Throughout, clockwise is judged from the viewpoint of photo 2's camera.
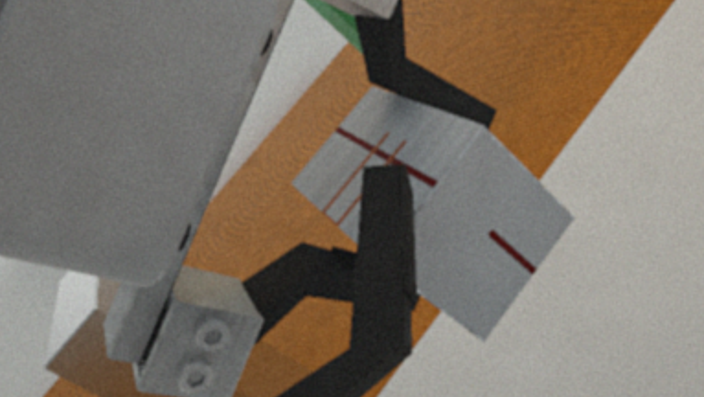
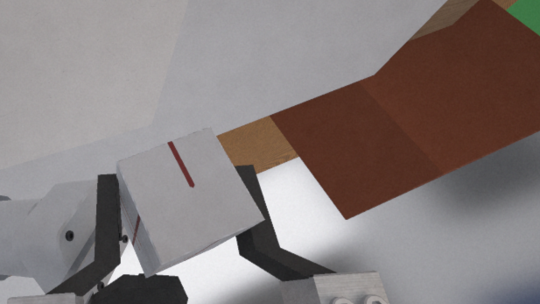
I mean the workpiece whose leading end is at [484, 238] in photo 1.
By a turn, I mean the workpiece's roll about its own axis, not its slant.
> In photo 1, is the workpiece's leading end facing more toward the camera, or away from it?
Toward
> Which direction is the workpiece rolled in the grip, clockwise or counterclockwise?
Counterclockwise
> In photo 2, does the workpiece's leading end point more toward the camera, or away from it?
Away
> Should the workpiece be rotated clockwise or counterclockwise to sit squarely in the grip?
Clockwise
